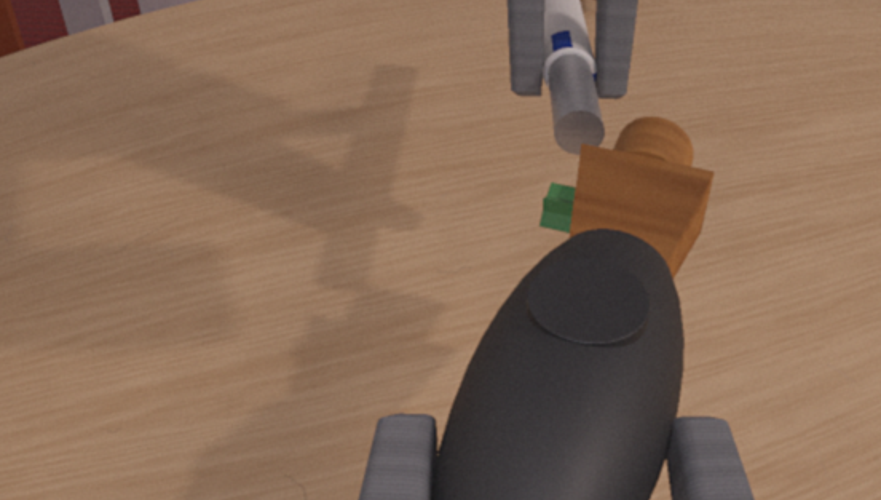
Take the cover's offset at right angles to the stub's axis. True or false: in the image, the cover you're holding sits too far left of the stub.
False
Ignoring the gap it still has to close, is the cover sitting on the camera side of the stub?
No
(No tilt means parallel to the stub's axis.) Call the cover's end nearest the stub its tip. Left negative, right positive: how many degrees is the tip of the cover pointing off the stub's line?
18°
